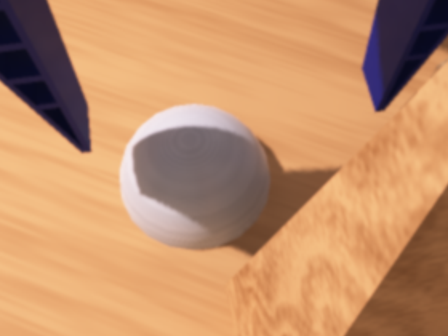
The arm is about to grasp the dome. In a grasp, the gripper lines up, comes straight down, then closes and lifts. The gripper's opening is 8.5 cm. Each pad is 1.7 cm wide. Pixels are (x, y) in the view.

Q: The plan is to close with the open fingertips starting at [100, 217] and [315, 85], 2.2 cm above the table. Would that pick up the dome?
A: No
